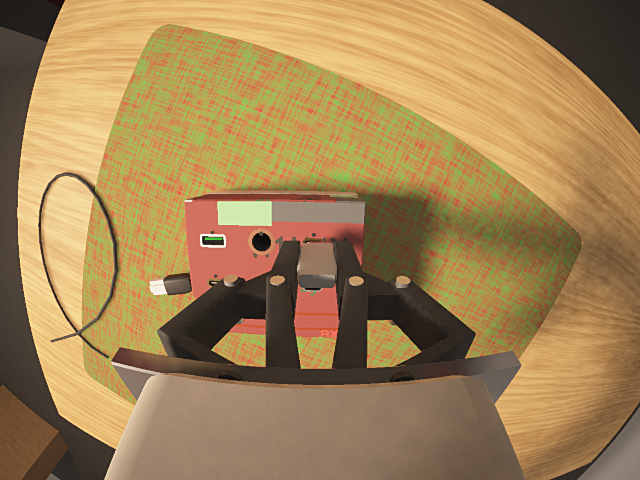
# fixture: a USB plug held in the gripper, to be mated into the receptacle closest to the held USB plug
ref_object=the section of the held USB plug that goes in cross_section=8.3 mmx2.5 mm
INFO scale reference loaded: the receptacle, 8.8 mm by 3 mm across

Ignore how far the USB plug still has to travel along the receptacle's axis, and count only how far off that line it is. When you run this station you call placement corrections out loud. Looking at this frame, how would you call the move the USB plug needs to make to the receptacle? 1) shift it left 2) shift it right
1

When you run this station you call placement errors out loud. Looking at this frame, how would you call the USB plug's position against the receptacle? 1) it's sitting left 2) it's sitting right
2

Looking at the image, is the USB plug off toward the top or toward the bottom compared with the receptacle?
It's off toward the top of the image.

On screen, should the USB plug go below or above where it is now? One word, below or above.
below

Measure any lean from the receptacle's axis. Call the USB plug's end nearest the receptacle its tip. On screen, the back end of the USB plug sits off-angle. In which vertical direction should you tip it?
Up

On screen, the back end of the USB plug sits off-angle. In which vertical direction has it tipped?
Down
